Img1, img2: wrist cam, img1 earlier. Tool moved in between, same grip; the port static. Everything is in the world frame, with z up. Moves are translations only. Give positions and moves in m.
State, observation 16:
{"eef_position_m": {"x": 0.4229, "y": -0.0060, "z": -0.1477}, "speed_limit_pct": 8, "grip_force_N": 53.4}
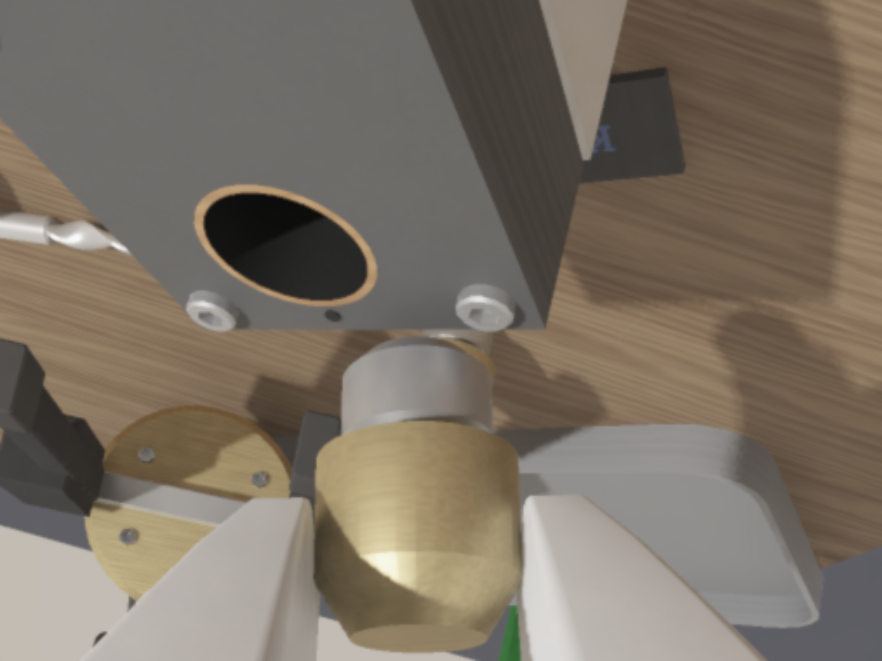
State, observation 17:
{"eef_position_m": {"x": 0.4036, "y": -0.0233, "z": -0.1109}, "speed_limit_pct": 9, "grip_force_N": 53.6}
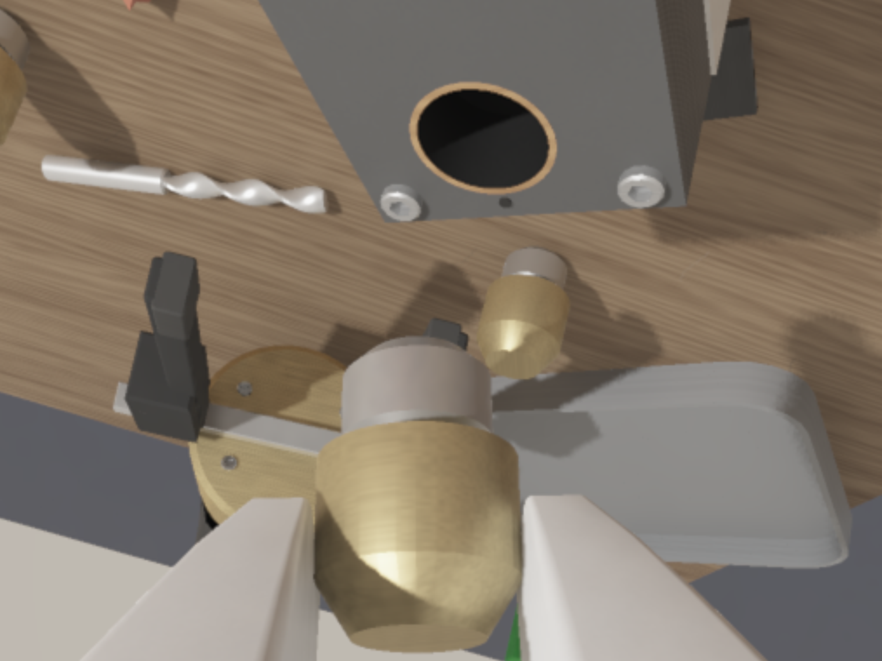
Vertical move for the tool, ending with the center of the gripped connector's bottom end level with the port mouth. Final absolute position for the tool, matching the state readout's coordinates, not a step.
{"x": 0.4036, "y": -0.0233, "z": -0.1495}
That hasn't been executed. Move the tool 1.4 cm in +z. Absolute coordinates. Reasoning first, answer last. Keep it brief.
Now at {"x": 0.4036, "y": -0.0233, "z": -0.1109}
Move by {"x": 0.0000, "y": 0.0000, "z": 0.0140}
x: 0.4036 + 0.0000 = 0.4036
y: -0.0233 + 0.0000 = -0.0233
z: -0.1109 + 0.0140 = -0.0969
So: {"x": 0.4036, "y": -0.0233, "z": -0.0969}
